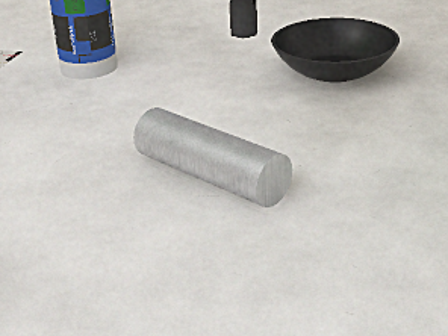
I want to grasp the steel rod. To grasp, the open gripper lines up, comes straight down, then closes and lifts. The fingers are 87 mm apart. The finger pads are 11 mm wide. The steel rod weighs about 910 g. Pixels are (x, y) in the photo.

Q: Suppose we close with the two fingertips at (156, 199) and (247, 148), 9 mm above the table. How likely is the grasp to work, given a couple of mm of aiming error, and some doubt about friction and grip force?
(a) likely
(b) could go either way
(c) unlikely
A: a
